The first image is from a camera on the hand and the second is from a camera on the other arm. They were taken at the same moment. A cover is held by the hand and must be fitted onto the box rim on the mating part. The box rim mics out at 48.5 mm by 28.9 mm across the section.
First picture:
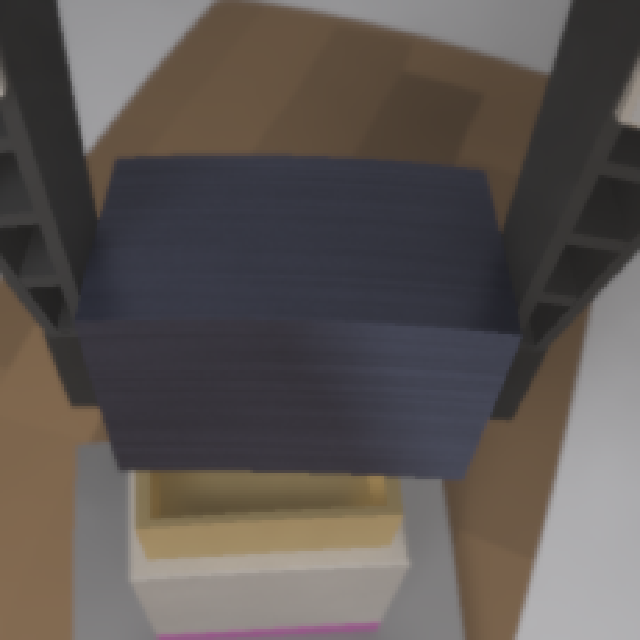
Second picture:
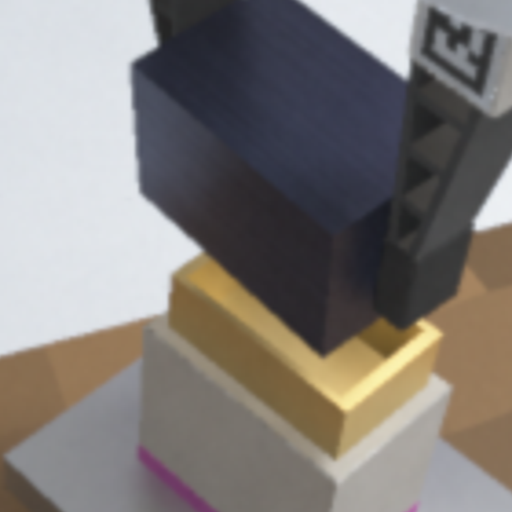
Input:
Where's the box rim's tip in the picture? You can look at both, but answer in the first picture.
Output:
[265, 449]
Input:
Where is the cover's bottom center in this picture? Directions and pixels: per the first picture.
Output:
[292, 387]
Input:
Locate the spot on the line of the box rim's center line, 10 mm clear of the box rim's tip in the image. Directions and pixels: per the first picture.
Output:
[265, 422]
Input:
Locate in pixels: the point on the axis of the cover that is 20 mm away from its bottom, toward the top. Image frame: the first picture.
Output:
[296, 304]
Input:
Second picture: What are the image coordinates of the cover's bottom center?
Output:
[293, 228]
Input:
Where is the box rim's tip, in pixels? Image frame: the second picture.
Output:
[304, 303]
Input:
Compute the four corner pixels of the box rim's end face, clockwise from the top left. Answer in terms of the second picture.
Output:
[170, 273], [266, 207], [442, 334], [346, 411]
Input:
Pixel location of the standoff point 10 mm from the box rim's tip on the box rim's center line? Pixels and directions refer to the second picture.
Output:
[309, 269]
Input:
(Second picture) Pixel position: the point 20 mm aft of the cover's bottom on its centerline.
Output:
[297, 157]
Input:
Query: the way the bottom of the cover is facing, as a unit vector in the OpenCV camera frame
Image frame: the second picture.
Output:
[0.05, 0.58, 0.82]
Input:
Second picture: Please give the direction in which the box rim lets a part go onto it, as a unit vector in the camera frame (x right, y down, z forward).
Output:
[-0.02, 0.63, 0.78]
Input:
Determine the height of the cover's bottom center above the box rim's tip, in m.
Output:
0.0190
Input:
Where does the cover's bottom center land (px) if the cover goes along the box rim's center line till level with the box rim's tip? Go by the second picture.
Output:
[283, 294]
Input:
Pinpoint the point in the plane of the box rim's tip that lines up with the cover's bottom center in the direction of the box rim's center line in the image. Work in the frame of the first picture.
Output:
[289, 441]
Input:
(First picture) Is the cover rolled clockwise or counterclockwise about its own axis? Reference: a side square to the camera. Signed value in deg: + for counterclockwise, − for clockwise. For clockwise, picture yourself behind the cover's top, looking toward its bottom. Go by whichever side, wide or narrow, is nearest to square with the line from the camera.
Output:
1
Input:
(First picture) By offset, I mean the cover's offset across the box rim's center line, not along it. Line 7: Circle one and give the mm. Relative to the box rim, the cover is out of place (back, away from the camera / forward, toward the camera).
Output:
Back, away from the camera, 1.7 mm
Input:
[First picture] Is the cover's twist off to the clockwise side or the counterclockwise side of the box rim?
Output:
clockwise
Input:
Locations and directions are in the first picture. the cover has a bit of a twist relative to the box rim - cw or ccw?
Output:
cw
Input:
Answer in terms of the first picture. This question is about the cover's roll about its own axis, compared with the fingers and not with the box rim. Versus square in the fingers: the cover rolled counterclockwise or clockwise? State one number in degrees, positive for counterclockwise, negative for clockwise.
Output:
0
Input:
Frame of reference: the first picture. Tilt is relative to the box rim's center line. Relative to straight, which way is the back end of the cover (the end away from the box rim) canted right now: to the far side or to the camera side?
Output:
Far side
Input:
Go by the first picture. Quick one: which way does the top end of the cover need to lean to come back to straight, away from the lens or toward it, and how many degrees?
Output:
Toward the lens, 5°
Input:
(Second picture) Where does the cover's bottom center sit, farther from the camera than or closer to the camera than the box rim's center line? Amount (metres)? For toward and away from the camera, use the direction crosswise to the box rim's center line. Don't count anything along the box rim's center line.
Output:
0.0016 m farther
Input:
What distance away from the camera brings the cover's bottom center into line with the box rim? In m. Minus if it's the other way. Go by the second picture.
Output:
-0.0016
